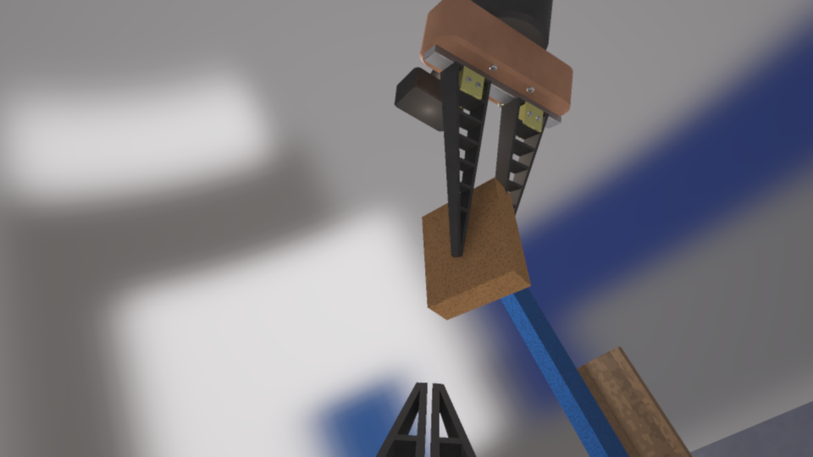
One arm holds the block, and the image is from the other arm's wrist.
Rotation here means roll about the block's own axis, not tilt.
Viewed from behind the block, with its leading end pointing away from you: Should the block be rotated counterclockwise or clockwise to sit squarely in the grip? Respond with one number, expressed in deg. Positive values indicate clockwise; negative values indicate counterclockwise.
17.7
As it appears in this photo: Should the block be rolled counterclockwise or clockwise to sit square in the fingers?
Counterclockwise
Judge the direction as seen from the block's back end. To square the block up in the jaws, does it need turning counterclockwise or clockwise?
Clockwise
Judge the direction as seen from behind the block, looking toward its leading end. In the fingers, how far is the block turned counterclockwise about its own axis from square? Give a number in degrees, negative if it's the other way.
17.7
